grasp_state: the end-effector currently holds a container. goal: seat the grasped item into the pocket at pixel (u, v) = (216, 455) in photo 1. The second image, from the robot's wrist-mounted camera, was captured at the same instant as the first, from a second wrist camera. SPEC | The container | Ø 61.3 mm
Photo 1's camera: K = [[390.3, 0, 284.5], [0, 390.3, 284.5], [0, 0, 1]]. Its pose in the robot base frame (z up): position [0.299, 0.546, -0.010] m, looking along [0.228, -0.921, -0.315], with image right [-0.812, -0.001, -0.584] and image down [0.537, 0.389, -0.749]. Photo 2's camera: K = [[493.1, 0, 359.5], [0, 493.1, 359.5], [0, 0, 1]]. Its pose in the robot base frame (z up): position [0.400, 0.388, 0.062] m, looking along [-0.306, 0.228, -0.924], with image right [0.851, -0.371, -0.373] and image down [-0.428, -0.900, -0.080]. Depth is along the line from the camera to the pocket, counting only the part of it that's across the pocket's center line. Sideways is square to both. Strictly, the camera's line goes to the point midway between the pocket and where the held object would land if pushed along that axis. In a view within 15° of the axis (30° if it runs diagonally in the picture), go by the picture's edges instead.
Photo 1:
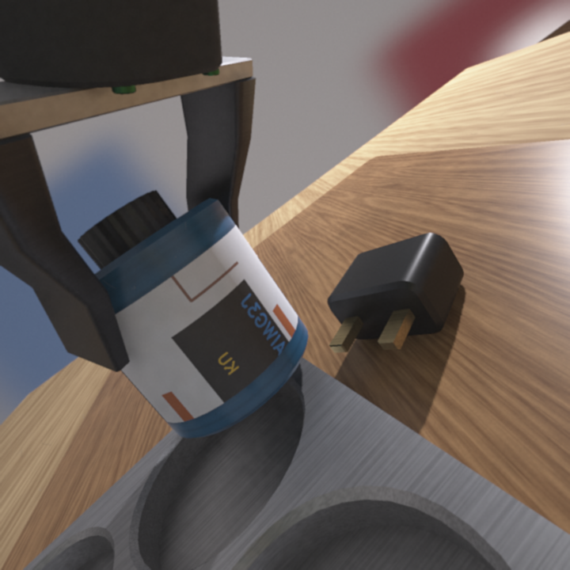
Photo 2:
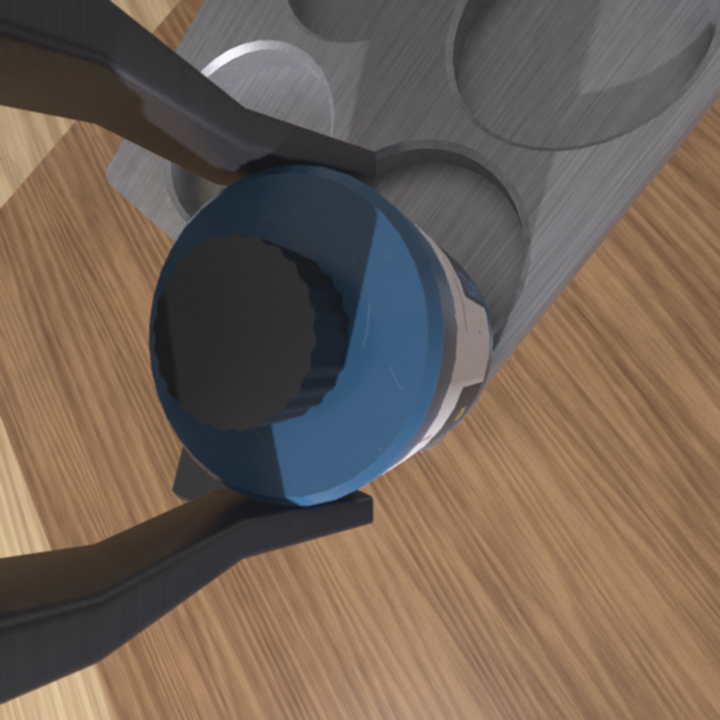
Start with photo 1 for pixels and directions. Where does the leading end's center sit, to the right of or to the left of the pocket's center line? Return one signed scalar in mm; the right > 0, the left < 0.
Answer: 25.5
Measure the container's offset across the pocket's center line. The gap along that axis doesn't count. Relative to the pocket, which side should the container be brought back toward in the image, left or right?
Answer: Left
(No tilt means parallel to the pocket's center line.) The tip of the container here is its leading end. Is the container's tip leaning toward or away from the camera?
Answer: It's leaning toward the camera.
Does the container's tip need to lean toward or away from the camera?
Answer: It needs to lean away from the camera.
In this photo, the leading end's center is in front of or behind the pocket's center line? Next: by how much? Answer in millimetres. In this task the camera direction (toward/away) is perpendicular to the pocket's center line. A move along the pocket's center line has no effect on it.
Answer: Behind, 12.4 mm
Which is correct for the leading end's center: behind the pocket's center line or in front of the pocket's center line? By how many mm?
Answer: Behind, 12.4 mm
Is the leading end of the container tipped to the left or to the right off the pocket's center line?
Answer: Left
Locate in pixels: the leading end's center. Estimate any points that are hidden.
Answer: [243, 376]
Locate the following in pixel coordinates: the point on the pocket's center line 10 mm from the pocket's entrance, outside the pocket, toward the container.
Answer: [196, 437]
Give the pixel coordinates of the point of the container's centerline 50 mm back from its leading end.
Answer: [161, 271]
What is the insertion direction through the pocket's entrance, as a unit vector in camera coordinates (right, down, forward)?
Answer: [0.58, 0.75, 0.31]
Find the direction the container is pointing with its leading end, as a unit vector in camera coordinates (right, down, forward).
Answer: [0.54, 0.80, 0.26]
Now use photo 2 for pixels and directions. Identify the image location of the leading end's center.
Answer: [386, 344]
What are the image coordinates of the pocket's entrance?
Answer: [405, 255]
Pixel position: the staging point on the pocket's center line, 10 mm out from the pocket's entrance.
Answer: [395, 246]
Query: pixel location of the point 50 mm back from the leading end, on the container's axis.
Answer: [302, 338]
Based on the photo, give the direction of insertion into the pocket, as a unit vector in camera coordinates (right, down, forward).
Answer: [0.37, 0.08, 0.92]
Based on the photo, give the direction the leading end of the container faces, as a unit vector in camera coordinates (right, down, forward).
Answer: [0.38, 0.00, 0.92]
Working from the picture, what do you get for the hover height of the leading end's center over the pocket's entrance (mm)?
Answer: 7.5 mm
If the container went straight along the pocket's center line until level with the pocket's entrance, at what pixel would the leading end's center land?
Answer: [394, 346]
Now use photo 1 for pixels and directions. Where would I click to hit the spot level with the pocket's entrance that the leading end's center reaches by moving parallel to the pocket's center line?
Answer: [255, 389]
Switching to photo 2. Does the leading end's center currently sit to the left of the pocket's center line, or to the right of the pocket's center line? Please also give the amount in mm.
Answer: Left, 3.6 mm
